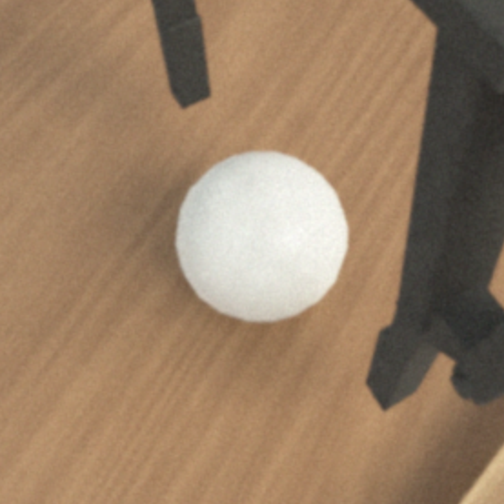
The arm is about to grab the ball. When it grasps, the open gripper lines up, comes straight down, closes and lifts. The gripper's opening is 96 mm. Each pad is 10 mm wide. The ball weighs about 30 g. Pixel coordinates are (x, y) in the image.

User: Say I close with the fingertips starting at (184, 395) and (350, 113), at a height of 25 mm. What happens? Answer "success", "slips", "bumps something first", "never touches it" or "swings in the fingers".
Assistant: success
